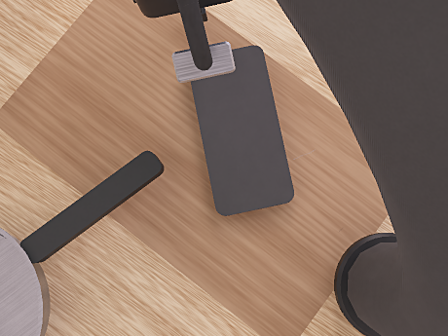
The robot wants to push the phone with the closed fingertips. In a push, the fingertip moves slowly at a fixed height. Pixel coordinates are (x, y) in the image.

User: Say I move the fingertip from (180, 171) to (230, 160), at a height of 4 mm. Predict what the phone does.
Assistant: It slides, and turns counterclockwise by about 15° (seen from above).
